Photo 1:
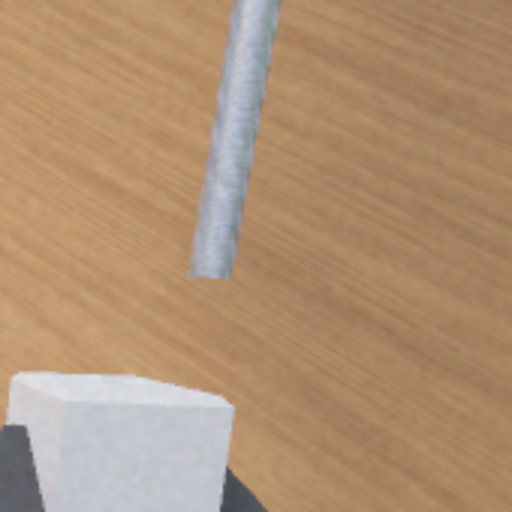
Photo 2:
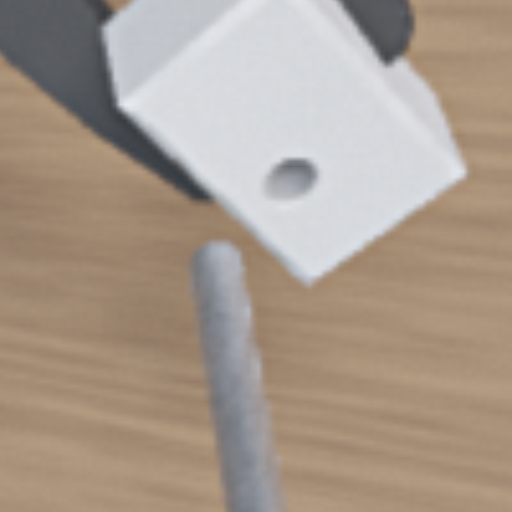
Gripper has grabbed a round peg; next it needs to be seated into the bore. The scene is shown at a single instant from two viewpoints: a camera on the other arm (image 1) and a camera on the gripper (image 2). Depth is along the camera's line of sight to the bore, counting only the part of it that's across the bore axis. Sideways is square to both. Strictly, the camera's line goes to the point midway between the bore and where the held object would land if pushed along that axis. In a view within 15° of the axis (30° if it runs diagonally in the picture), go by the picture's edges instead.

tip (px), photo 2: [213, 263]
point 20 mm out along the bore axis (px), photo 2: [323, 293]
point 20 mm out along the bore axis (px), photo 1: [139, 239]
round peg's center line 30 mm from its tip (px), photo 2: [246, 454]
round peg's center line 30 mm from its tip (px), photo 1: [251, 33]
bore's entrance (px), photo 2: [290, 182]
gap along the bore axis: 14.7 mm
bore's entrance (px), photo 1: [123, 381]
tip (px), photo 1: [209, 278]
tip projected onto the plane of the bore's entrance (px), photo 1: [194, 388]
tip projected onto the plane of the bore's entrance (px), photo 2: [194, 183]

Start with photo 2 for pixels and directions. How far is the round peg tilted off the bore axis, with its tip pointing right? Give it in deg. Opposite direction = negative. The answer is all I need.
2

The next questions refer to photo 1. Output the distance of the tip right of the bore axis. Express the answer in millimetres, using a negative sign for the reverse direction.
9.2
